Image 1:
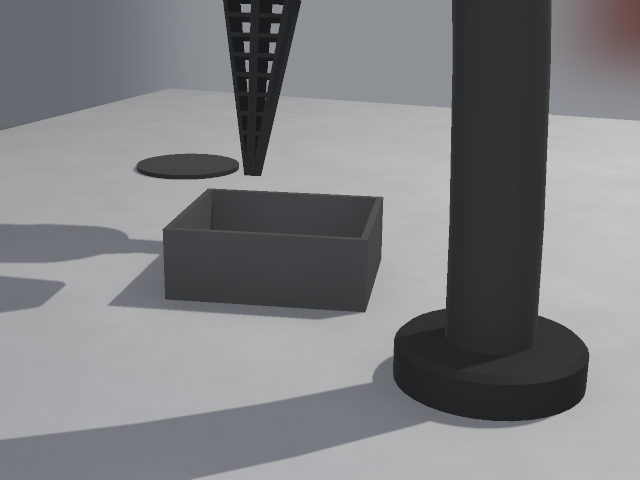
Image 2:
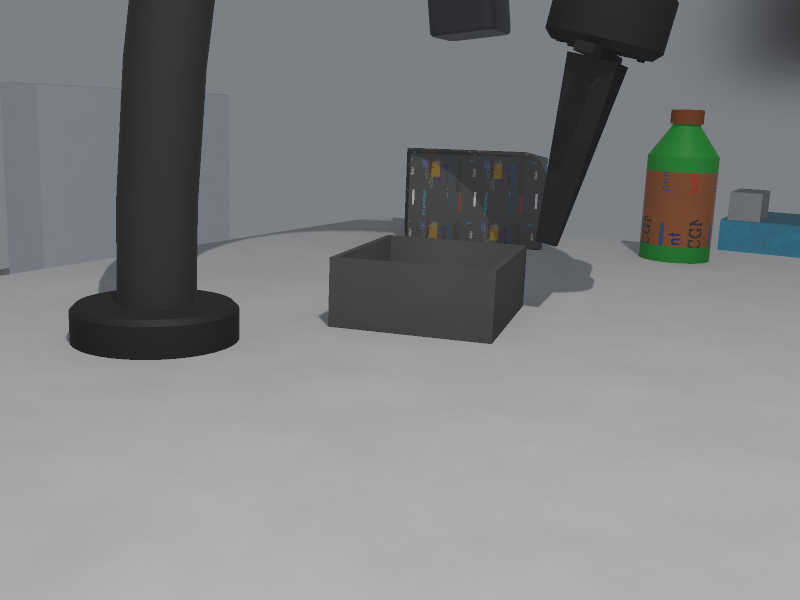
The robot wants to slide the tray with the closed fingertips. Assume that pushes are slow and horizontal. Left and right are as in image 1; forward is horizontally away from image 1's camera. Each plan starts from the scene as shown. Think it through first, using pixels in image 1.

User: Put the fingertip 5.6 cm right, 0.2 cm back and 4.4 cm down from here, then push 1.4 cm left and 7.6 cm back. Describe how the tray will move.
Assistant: Center of mass: (280, 254)
Path: (335, 240) to (313, 276)
Looking along the push, its line passes 2.2 cm left of the center of mass.
Pushing on the left turns it clockwise.
Answer: It slides, and turns clockwise by about 25° (seen from above).

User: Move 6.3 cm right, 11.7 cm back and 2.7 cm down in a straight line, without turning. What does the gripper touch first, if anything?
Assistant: Path of the gripper's tip: (252, 175) to (352, 271)
Height above the table: 4.8 cm to 2.1 cm
After 2.7 cm, a finger hits the tray at (277, 191).
Answer: The tray

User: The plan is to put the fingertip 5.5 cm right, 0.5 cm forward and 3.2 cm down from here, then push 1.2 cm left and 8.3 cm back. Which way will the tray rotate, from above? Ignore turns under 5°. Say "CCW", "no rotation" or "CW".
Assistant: Center of mass: (280, 254)
Path: (334, 221) to (315, 257)
Looking along the push, its line passes 2.3 cm left of the center of mass.
Pushing on the left turns it clockwise.
Answer: CW

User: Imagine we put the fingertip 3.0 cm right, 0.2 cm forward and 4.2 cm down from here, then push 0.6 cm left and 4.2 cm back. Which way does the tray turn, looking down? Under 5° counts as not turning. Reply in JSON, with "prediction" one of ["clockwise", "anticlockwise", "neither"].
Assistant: Center of mass: (280, 254)
Path: (298, 235) to (286, 254)
Looking along the push, its line passes 0.1 cm right of the center of mass.
That leaves almost no lever to turn it.
Answer: {"prediction": "neither"}

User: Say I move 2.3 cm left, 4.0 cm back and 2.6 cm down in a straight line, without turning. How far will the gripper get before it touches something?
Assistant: Path of the gripper's tip: (252, 175) to (212, 228)
Height above the table: 4.8 cm to 2.2 cm
After 1.5 cm, a finger hits the tray at (245, 190).
Answer: About 1.5 cm
